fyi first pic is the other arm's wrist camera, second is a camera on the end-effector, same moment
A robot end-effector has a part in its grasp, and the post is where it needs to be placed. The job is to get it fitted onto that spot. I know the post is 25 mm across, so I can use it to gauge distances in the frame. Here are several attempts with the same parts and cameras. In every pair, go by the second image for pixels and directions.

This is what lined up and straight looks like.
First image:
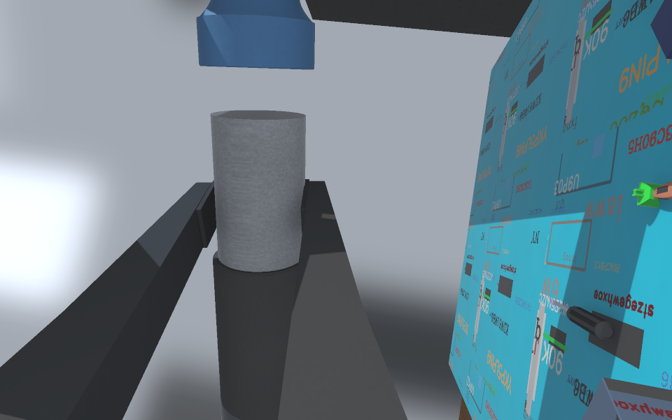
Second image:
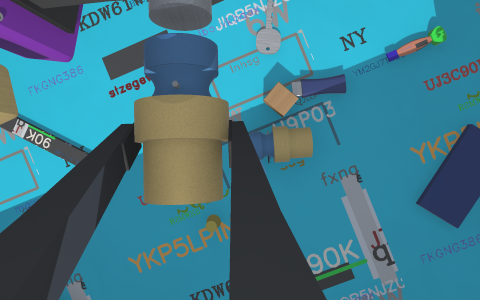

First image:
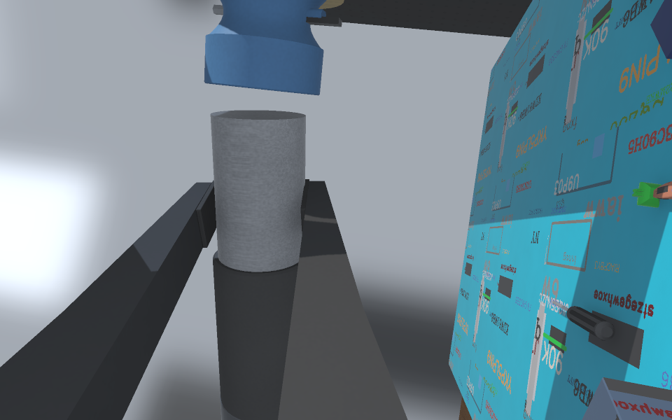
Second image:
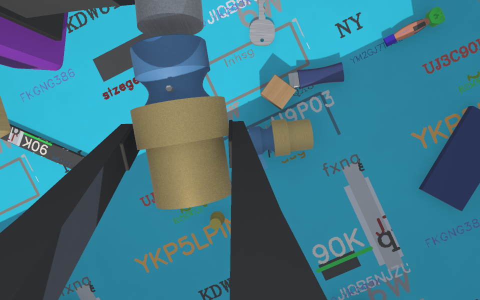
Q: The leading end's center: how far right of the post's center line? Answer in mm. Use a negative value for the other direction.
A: -1.6

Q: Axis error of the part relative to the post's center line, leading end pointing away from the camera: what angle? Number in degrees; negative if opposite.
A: -2

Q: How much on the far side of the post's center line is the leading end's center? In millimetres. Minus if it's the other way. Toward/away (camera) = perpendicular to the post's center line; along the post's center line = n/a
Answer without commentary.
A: 2.5

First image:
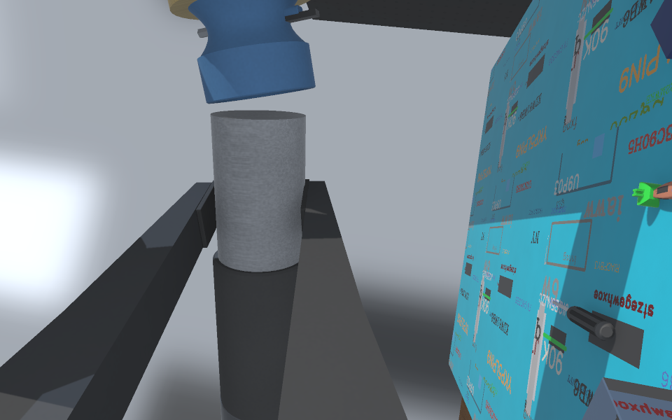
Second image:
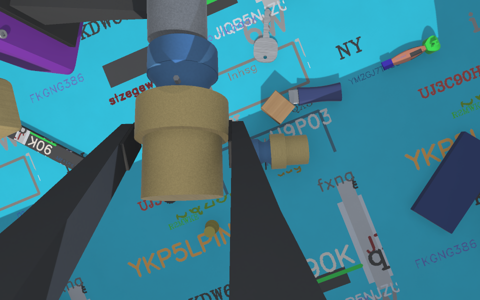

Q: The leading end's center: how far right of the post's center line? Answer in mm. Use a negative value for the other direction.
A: 2.1

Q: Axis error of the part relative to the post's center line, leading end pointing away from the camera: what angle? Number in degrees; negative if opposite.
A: 11
